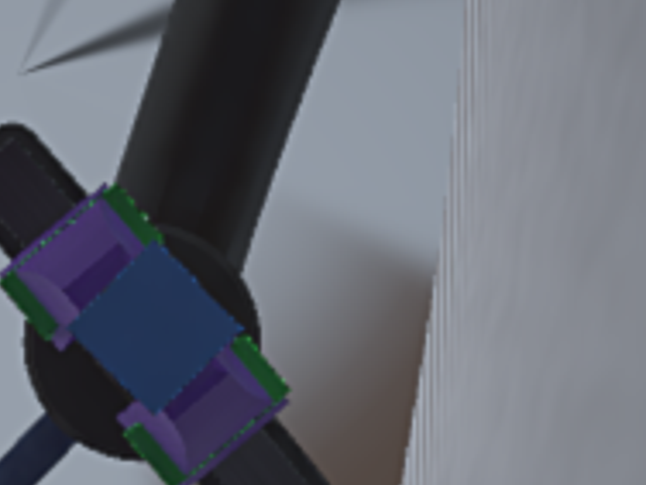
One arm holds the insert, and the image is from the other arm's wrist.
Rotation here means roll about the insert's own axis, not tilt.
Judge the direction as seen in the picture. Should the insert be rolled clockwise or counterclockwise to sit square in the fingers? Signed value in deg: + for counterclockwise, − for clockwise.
-5

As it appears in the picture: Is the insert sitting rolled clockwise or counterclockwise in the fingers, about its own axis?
counterclockwise

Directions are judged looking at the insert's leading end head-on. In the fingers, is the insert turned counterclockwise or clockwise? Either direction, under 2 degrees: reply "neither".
counterclockwise

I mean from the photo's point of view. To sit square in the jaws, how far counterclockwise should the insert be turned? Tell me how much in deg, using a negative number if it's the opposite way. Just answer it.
-5
